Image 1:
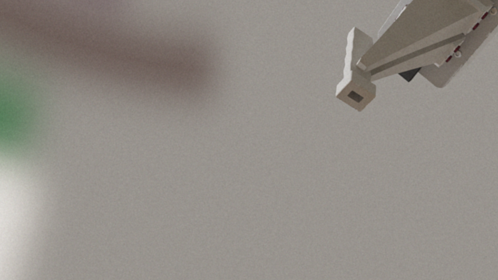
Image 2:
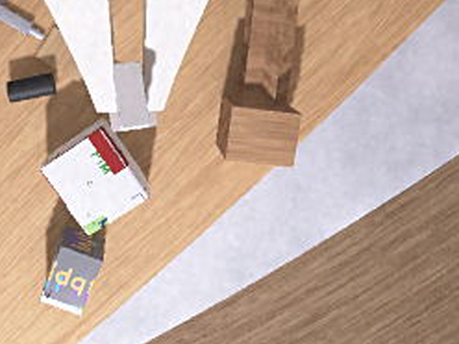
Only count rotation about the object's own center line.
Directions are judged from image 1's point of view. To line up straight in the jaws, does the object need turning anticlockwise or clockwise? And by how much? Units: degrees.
7° anticlockwise

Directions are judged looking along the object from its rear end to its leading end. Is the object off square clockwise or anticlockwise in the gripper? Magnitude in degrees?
7° anticlockwise

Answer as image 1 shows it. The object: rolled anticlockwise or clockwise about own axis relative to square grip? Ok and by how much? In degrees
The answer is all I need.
7° clockwise

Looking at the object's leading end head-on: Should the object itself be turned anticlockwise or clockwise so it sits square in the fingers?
Anticlockwise
